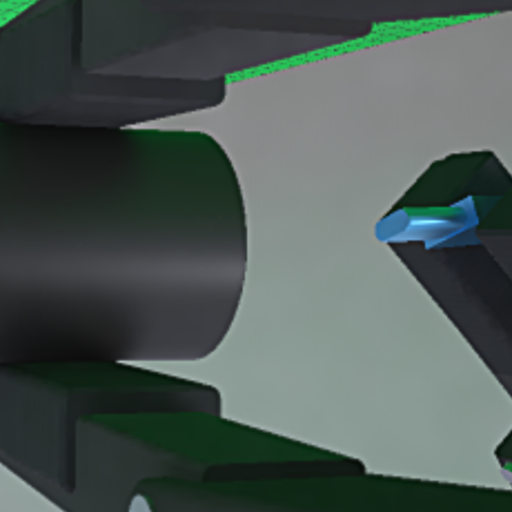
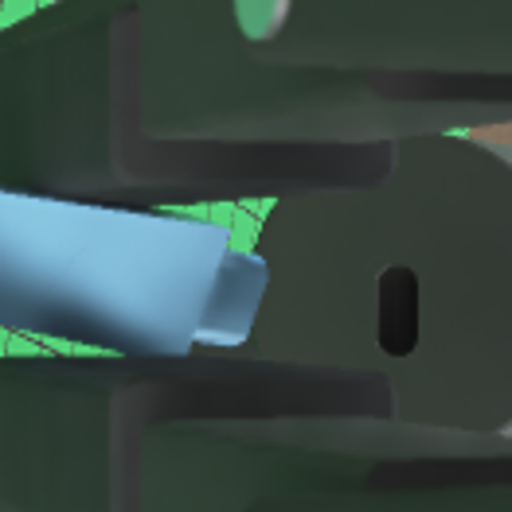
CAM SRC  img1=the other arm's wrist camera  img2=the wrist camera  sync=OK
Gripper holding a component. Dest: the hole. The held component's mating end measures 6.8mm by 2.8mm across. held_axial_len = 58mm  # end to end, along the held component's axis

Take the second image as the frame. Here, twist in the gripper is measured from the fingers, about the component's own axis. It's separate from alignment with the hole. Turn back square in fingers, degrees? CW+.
-19°

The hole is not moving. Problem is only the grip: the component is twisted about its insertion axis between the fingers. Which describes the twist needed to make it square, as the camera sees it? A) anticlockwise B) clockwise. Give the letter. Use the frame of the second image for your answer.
A

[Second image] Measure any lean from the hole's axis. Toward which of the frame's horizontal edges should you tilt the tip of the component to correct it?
Toward the top edge

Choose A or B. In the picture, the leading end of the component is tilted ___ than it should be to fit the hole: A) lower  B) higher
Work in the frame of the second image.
A

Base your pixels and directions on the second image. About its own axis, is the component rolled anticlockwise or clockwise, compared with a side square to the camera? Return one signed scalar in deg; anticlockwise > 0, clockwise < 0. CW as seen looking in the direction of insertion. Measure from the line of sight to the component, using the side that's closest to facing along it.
-9

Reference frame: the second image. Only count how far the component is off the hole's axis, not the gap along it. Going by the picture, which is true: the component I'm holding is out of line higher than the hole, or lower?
higher

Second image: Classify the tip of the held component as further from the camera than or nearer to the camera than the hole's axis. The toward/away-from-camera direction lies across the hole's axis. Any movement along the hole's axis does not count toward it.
further

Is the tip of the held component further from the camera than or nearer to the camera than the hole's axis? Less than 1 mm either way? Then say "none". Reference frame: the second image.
further

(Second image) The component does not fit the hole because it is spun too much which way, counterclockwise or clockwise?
clockwise

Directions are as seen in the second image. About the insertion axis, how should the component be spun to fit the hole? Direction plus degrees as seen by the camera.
CCW 19°

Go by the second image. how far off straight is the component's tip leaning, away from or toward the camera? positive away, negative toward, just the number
-3°

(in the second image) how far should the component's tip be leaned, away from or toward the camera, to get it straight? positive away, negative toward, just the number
+3°
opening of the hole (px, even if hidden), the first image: (197, 241)
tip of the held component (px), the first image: (391, 225)
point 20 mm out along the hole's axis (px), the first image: (347, 244)
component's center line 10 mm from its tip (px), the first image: (454, 222)
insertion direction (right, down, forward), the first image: [-0.96, -0.01, -0.28]
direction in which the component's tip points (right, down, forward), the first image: [-0.93, 0.05, -0.37]
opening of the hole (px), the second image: (396, 310)
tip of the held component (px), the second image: (241, 300)
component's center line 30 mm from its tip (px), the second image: (21, 258)
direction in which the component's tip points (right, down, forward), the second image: [0.56, 0.09, 0.82]
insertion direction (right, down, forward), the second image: [0.52, 0.00, 0.86]
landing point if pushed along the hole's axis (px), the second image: (368, 297)
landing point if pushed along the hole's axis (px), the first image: (194, 221)

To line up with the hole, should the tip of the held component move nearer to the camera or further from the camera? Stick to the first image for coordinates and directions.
nearer

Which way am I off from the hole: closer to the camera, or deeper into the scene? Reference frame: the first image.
Deeper into the scene.
